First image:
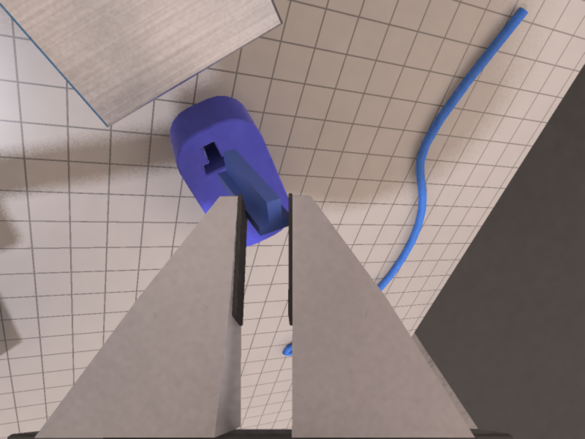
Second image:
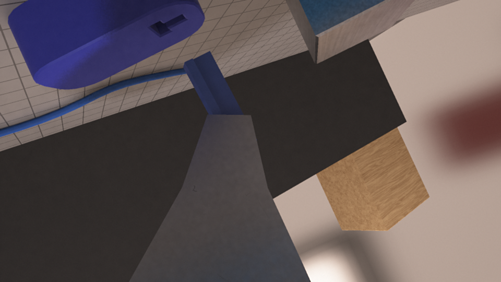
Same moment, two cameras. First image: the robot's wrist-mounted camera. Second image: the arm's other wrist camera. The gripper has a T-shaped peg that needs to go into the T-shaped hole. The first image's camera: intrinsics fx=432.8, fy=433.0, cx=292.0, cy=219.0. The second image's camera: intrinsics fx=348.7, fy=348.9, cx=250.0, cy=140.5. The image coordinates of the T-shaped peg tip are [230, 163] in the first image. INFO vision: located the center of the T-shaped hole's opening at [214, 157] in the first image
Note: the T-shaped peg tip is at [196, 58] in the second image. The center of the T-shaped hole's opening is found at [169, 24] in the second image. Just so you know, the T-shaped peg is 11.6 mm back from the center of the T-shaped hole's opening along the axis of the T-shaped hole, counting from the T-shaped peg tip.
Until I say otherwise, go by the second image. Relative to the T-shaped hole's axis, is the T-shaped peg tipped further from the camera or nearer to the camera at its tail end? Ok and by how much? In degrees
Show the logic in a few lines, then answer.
If it were straight, the T-shaped peg would be seen about 74° from end-on
It's seen about 83° from end-on
Its tail end leans 83 - 74 = 9° further from the camera, so its tip points nearer to the camera
So: Further, 9°
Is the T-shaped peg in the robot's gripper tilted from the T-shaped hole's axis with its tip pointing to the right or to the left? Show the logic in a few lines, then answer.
Tip at [196, 58]
20 mm back along its center line: [226, 114]
If it were straight, that would be at [223, 115]
The difference has a component of 4.1 px to the right
At about 3.13 px/mm, that's 4.1 / 3.13 = 1.3 mm
Its tail end leans asin(1.3 / 20) = 4° that way, so its tip points to the left
So: Left
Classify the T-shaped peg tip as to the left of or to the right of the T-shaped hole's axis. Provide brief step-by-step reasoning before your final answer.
Tip at [196, 58], T-shaped hole at [169, 24]
Gap along the axis ≈ 11.6 mm
Pushed straight in, it lands at [181, 25]
Its miss has a component of 10.2 px to the right
Scale that way ≈ 3.22 px/mm
Offset = 10.2 / 3.22 = 3.2 mm
So: Right
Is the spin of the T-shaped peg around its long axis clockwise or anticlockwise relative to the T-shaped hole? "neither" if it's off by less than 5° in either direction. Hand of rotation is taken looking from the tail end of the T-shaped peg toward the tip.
Clockwise
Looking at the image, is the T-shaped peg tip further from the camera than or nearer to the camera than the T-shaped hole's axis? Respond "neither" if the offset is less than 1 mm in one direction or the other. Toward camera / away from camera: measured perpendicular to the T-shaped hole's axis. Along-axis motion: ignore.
Further
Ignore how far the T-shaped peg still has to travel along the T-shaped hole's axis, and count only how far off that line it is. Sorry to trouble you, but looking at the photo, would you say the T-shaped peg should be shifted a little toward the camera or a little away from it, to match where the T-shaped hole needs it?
toward
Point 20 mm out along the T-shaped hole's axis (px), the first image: [227, 191]
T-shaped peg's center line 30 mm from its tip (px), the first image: [271, 211]
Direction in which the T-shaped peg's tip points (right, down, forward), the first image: [-0.45, -0.50, 0.74]
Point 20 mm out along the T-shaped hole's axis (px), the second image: [197, 84]
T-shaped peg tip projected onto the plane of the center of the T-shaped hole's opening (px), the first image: [223, 145]
